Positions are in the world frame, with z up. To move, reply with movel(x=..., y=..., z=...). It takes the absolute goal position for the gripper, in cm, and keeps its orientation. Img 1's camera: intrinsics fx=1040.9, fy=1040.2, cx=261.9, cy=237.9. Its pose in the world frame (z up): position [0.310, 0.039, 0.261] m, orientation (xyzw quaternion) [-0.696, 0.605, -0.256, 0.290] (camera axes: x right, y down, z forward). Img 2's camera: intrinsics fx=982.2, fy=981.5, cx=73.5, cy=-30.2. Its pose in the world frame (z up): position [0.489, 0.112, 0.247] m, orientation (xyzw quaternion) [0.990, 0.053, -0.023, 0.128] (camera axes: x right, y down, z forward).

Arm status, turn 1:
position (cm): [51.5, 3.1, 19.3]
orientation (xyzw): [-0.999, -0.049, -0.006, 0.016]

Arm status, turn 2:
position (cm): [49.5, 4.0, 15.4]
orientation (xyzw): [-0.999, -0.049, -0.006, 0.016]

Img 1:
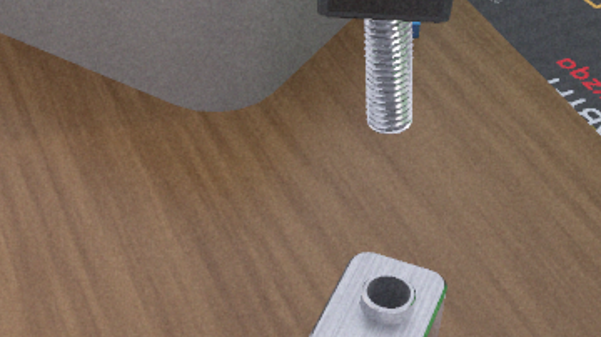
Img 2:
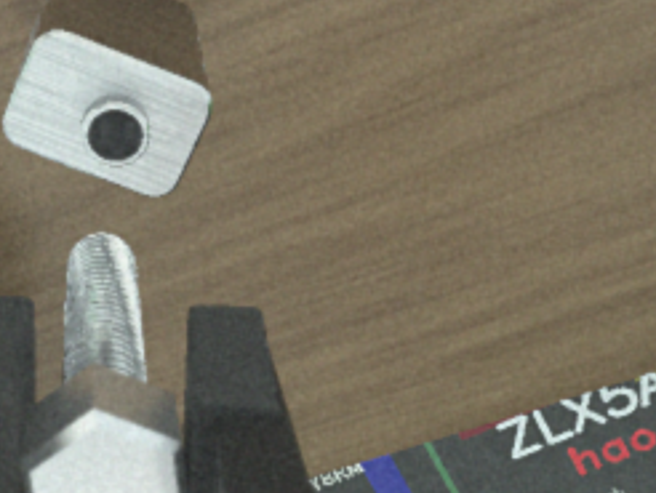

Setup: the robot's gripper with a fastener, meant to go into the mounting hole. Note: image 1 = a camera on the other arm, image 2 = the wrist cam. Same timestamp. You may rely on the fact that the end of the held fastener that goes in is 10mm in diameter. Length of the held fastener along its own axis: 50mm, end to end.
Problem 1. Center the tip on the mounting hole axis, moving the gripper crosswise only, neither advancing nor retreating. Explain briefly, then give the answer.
Now at [49.5, 4.0, 15.4]
Move by [0.1, -0.5, 0.0]
x: 49.5 + 0.1 = 49.6
y: 4.0 - 0.5 = 3.5
z: 15.4 + 0.0 = 15.4
Answer: movel(x=49.6, y=3.5, z=15.4)

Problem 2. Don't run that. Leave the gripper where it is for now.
movel(x=49.5, y=4.0, z=15.4)
